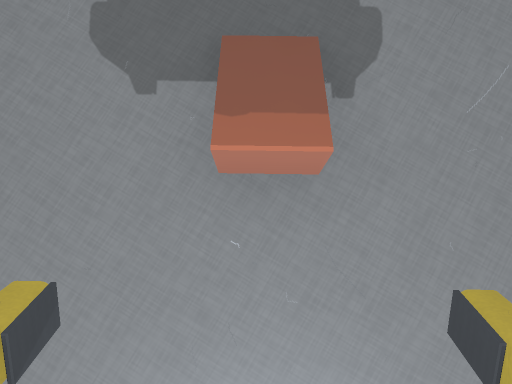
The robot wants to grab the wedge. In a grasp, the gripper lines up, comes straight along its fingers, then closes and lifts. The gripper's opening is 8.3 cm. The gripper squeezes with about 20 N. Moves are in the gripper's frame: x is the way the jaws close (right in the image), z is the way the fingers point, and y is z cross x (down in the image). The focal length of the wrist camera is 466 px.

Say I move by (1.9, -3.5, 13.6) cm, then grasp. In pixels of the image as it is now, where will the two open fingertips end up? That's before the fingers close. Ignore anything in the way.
(211, 97) and (386, 101)

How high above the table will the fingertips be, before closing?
1.3 cm

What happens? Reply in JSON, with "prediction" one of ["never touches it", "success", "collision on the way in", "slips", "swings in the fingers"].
{"prediction": "success"}
